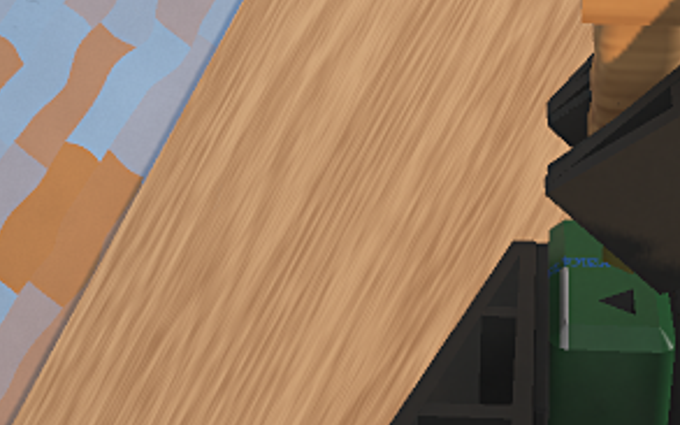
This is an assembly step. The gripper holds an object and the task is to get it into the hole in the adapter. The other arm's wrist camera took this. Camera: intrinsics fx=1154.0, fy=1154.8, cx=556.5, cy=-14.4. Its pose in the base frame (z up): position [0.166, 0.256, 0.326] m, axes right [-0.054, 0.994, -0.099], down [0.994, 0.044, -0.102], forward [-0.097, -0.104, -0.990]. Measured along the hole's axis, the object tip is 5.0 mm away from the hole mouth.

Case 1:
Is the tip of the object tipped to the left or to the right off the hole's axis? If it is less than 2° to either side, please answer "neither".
neither

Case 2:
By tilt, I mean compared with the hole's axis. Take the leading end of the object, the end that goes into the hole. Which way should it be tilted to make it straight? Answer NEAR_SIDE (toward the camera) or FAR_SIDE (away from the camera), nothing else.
NEAR_SIDE

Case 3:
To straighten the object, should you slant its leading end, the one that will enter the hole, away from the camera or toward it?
toward

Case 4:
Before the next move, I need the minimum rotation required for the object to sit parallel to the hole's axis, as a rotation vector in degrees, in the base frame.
[0, -10, 0]

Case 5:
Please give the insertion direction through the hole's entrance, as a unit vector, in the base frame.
[0.90, -0.04, -0.44]

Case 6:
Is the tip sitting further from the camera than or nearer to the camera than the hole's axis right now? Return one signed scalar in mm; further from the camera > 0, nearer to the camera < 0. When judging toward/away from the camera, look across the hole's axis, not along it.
0

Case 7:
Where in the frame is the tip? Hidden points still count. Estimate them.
(622,262)

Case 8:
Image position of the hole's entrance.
(622,301)

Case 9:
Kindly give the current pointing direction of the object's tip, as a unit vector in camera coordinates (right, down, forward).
[-0.03, 0.86, 0.51]

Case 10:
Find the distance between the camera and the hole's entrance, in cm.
13.3 cm

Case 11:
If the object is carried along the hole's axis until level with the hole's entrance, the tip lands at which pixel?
(619,300)

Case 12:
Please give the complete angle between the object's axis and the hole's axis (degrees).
10

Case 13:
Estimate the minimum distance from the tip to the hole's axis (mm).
0
